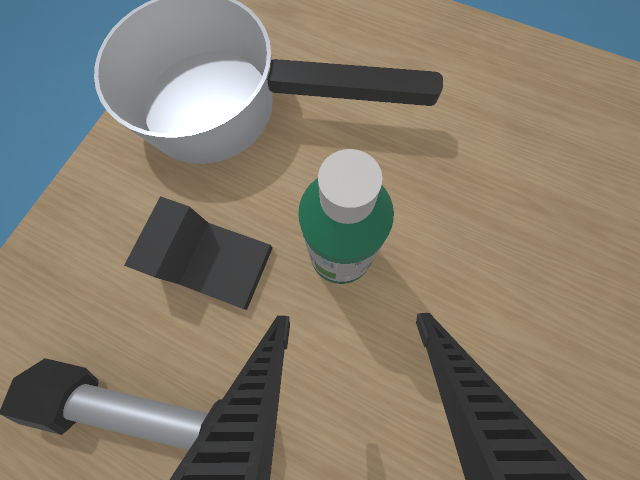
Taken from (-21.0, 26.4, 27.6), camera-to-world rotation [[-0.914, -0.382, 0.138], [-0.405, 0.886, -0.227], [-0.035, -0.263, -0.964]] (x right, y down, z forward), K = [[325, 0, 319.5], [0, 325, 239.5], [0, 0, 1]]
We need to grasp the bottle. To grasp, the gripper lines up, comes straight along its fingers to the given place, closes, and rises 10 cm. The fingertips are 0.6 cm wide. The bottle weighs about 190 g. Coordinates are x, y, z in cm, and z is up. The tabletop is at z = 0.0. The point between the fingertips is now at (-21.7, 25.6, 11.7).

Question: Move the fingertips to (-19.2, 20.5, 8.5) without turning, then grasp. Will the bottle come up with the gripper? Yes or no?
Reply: Yes

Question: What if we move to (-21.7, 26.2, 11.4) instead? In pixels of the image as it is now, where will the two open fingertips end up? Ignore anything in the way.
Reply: (285, 332) and (410, 330)

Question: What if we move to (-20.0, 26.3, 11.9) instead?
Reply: (249, 319) and (377, 317)
